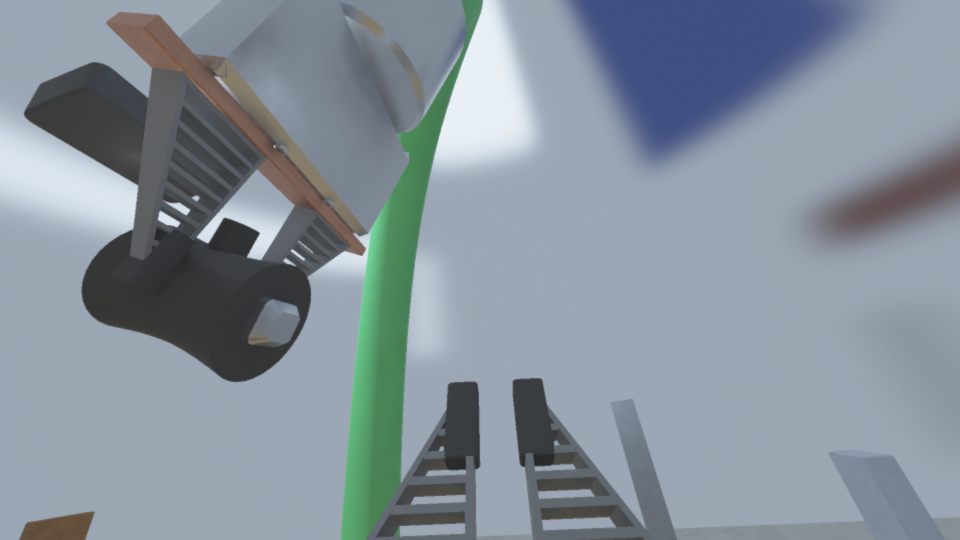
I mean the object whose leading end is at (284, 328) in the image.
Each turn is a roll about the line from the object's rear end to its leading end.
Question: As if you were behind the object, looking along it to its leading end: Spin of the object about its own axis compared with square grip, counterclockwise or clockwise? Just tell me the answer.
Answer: clockwise
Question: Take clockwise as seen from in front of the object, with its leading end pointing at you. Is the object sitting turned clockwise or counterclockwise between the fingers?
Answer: counterclockwise
